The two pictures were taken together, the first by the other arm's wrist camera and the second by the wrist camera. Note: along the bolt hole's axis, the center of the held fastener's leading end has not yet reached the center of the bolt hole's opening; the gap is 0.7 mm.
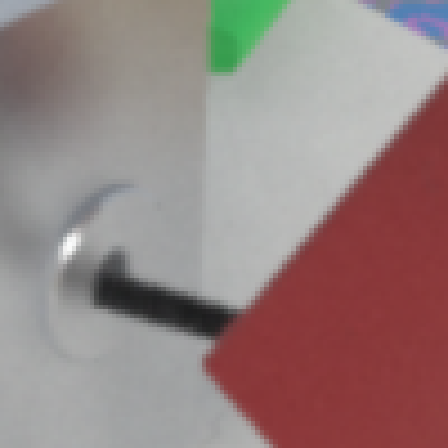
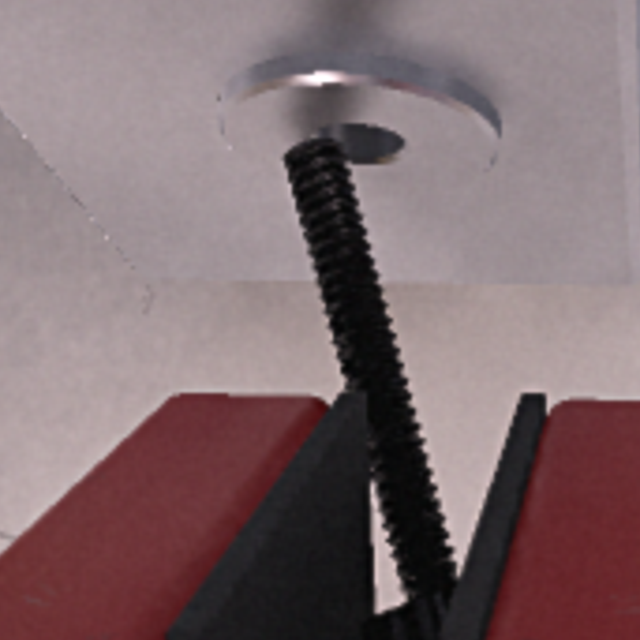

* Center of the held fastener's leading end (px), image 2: [312, 150]
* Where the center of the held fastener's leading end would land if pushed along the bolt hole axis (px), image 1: [93, 285]
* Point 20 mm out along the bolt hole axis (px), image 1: [285, 353]
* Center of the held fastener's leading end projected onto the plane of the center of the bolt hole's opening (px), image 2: [313, 140]
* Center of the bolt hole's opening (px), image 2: [360, 144]

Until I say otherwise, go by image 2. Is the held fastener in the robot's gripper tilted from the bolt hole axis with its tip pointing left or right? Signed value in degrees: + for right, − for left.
-18
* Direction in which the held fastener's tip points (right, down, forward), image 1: [-0.94, -0.29, 0.20]
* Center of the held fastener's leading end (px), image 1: [98, 287]
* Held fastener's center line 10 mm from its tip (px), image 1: [199, 317]
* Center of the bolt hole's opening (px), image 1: [112, 277]
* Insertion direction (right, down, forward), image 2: [0.02, -0.98, 0.22]
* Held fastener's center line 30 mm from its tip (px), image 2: [438, 609]
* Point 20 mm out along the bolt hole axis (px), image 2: [342, 452]
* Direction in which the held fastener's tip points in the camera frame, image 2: [-0.28, -0.95, 0.14]

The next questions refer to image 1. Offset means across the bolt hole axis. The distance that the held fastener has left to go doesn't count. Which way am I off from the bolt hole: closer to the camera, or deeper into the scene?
Closer to the camera.
